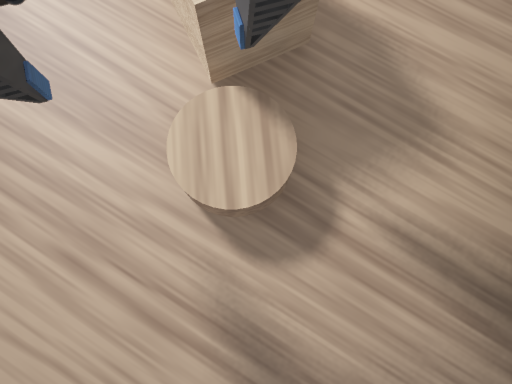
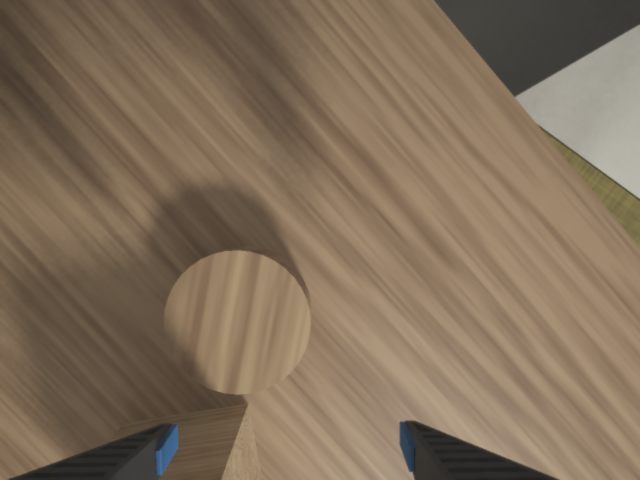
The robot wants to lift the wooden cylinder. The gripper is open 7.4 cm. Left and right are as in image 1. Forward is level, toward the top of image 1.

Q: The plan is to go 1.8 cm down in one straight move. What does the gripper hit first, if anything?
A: Nothing
